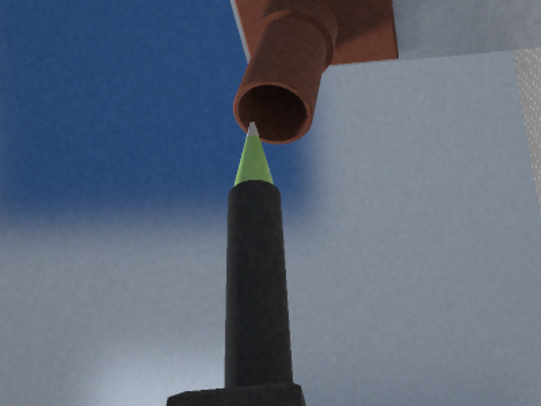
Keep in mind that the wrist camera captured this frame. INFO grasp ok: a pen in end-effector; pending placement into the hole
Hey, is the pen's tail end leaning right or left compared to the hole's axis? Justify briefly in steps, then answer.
Leading end at [252, 123]
50 mm back along its center line: [257, 319]
If it were straight, that would be at [193, 302]
The difference has a component of 66.0 px right
At about 5.83 px/mm, that's 66.0 / 5.83 = 11.3 mm
Its tail end leans asin(11.3 / 50) = 13° that way, so its leading end points left
Answer: Right
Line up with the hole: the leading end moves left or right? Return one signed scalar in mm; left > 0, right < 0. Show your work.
Leading end at [252, 123], hole at [272, 113]
Gap along the axis ≈ 3.2 mm
Pushed straight in, it lands at [255, 115]
Its miss has a component of 16.1 px left
Scale that way ≈ 4.19 px/mm
Offset = 16.1 / 4.19 = 3.8 mm
Answer: -3.8
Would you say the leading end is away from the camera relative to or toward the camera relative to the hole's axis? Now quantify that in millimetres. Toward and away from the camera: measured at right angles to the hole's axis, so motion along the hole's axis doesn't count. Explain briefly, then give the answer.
Leading end at [252, 123], hole at [272, 113]
Gap along the axis ≈ 3.2 mm
Pushed straight in, it lands at [255, 115]
Its miss has a component of 6.5 px away from the camera
Scale that way ≈ 3.27 px/mm
Offset = 6.5 / 3.27 = 2.0 mm
Answer: 2.0 mm away
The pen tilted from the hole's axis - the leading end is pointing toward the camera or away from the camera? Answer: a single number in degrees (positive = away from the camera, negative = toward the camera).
-2
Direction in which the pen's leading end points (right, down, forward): [-0.07, -0.64, 0.76]
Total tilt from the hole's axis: 13 degrees
